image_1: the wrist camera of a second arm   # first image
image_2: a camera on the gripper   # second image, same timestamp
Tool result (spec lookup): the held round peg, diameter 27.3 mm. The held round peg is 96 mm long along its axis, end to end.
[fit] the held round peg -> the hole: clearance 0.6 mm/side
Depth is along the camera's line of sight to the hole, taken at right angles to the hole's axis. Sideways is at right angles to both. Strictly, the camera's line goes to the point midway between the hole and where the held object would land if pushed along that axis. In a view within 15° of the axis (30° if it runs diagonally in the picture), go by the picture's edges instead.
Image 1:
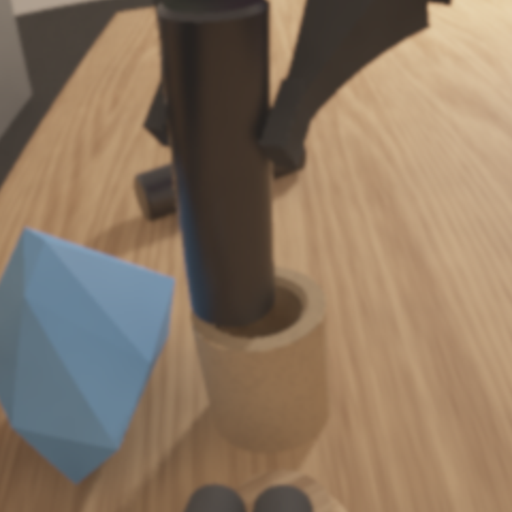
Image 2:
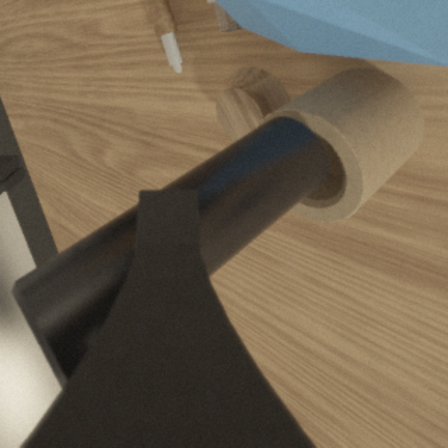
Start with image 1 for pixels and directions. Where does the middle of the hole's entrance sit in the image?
(257, 305)

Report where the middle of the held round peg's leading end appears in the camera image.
(232, 301)

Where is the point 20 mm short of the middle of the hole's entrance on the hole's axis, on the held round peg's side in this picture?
(250, 252)

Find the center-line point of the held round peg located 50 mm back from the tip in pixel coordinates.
(221, 162)

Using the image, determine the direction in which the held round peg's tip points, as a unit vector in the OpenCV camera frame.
[-0.04, 0.71, 0.70]

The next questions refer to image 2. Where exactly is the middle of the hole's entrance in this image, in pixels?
(302, 166)

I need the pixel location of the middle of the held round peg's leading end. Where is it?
(295, 150)

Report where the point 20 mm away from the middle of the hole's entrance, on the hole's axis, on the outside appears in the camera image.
(267, 193)

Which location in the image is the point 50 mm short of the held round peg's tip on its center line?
(186, 229)

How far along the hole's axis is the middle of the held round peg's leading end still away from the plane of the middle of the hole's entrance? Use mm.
2.4 mm

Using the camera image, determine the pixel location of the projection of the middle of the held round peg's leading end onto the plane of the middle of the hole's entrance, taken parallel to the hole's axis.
(299, 147)

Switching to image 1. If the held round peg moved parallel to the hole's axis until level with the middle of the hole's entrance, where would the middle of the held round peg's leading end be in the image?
(233, 307)

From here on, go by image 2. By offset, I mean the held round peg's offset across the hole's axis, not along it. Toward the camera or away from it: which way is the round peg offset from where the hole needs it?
Toward

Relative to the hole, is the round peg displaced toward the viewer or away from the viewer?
Toward the viewer

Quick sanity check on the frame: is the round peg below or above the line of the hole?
Above

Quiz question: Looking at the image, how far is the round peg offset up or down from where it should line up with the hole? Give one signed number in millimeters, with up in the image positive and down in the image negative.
+5.8 mm

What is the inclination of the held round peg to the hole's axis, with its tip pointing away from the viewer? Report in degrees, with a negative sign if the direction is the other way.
-5

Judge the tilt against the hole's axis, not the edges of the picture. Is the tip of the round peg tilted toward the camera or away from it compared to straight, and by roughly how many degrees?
Toward the camera, 5°
